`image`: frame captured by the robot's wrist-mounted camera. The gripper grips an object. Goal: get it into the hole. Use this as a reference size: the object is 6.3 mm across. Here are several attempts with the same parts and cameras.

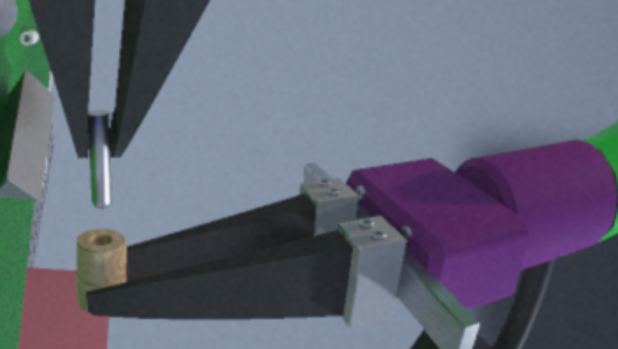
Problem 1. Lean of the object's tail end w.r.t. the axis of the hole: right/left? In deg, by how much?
Left, 2°
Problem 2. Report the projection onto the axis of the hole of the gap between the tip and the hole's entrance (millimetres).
11.6 mm

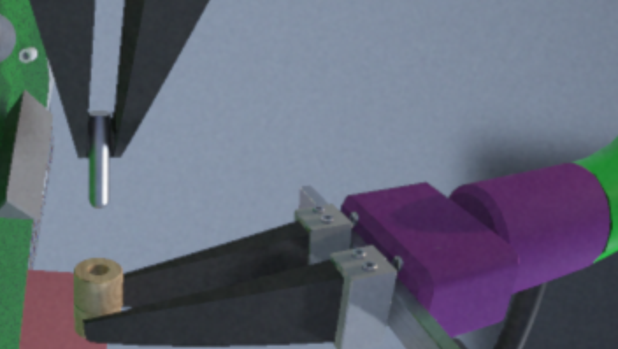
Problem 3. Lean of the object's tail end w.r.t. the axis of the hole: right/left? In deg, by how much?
0°
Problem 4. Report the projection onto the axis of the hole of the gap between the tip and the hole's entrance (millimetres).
22.0 mm

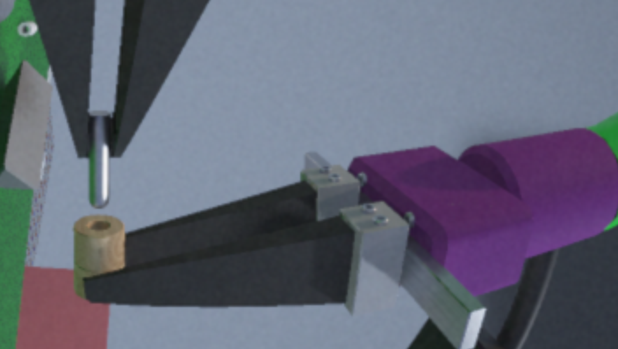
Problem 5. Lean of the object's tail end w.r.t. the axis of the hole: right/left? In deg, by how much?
0°
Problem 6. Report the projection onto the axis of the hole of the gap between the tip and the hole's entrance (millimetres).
5.9 mm

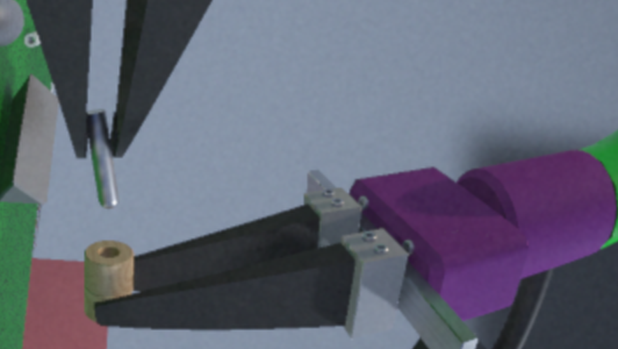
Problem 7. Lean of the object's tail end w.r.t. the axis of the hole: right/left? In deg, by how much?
Left, 9°
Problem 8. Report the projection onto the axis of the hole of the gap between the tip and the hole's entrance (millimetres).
17.0 mm

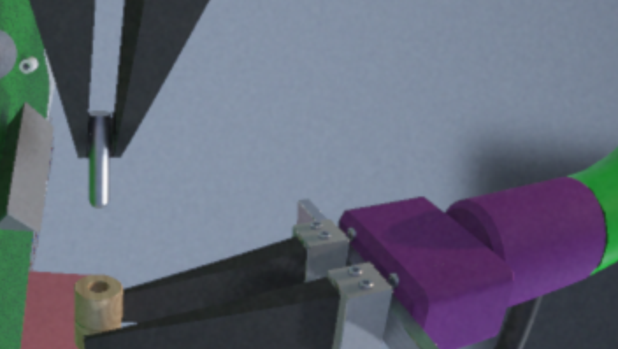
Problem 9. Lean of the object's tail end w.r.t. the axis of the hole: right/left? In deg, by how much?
0°
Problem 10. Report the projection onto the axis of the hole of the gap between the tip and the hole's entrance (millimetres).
28.6 mm

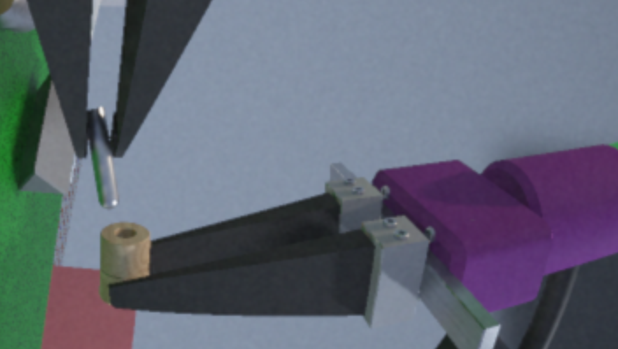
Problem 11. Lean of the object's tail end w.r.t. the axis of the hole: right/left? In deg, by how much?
Left, 10°
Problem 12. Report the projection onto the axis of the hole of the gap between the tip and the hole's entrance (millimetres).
11.8 mm

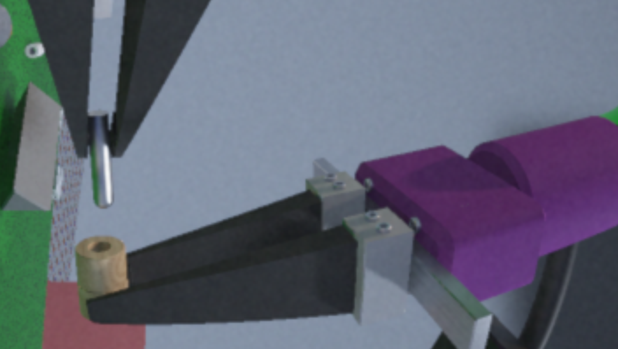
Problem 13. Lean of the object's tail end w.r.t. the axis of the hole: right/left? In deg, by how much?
0°
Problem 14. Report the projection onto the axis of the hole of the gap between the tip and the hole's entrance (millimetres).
12.4 mm

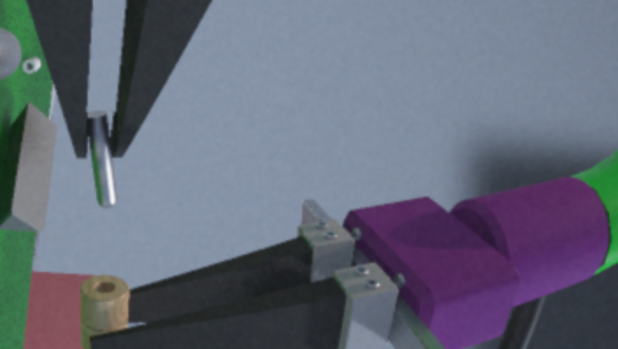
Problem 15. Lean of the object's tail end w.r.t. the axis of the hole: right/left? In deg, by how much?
Left, 7°
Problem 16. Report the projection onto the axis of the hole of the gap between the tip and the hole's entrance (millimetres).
28.5 mm
